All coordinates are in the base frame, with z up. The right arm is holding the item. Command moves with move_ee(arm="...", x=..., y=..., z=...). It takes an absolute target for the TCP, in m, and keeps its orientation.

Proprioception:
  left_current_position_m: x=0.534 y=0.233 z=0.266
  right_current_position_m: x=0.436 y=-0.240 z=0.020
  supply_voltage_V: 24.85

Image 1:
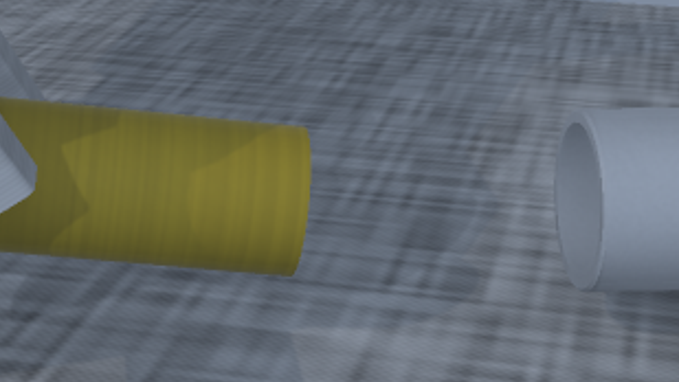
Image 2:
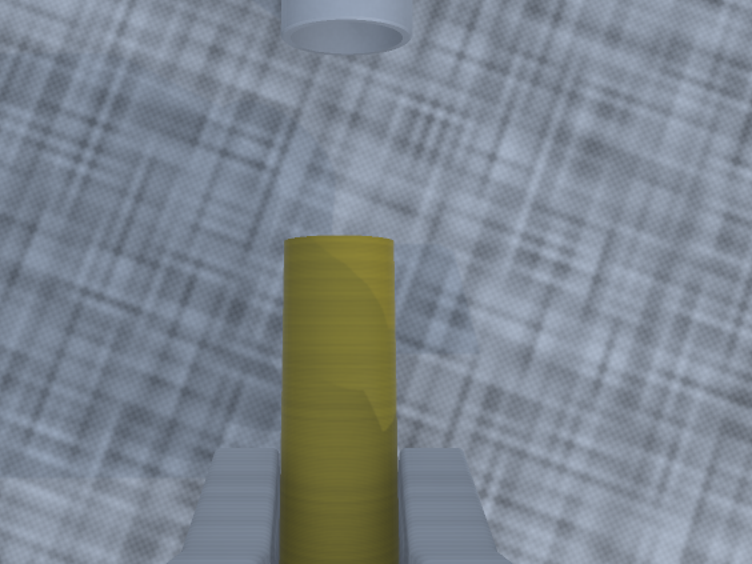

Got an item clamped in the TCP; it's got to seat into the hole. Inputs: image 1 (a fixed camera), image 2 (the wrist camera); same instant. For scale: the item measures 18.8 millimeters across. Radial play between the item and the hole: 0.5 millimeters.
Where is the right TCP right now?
x=0.436 y=-0.240 z=0.020
